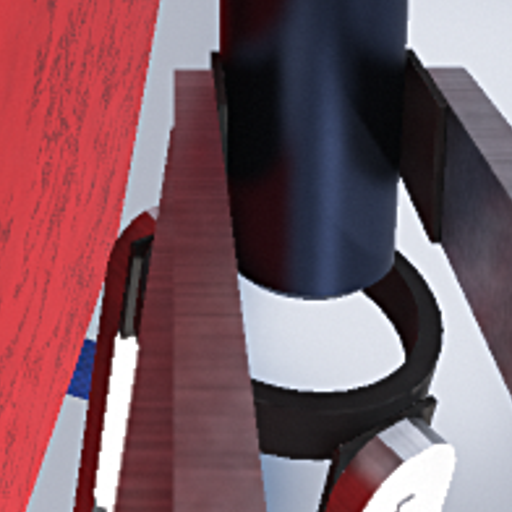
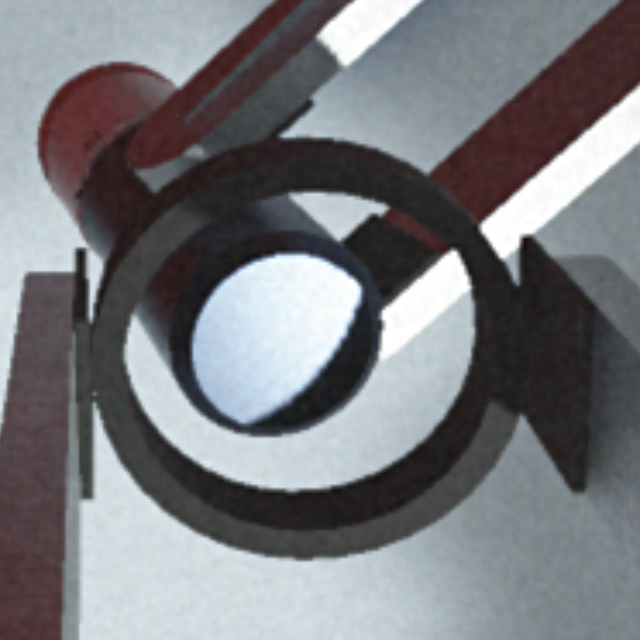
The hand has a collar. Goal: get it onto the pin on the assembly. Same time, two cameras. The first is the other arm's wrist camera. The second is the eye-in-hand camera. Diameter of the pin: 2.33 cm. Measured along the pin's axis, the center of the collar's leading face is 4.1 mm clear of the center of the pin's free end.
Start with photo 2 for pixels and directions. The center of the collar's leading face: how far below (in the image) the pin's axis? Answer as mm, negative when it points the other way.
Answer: -2.8
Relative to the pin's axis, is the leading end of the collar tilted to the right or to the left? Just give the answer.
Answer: Right
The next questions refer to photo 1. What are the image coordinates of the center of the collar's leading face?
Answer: (289, 292)
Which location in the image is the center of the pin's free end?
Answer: (305, 259)
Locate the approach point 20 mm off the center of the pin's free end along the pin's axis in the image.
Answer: (302, 381)
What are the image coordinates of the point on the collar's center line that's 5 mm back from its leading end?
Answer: (283, 319)
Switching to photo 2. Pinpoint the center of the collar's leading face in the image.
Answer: (296, 333)
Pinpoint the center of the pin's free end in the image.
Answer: (283, 343)
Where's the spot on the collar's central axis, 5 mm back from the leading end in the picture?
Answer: (303, 352)
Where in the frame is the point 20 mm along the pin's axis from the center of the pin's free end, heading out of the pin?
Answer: (353, 428)
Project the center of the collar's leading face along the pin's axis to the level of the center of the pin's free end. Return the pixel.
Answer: (283, 317)
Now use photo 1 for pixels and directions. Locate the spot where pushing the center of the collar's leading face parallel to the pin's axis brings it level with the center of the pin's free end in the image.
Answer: (290, 266)
